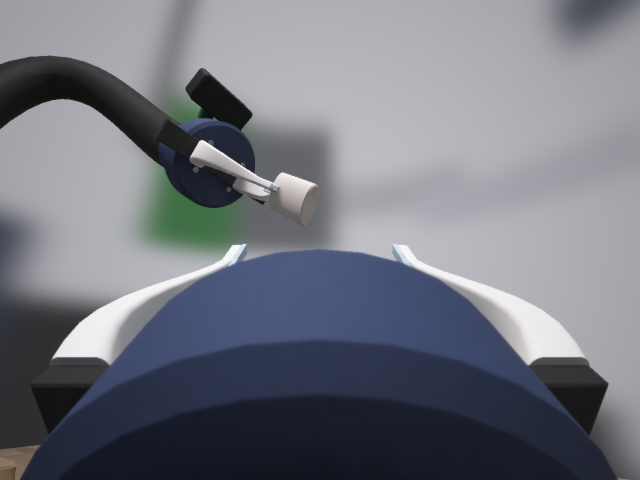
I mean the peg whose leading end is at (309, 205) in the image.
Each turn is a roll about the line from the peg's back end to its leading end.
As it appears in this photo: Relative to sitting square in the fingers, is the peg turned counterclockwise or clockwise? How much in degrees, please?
16° counterclockwise

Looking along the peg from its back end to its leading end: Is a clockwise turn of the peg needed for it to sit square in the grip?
no

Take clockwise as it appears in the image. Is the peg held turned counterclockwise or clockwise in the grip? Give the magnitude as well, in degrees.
16° counterclockwise
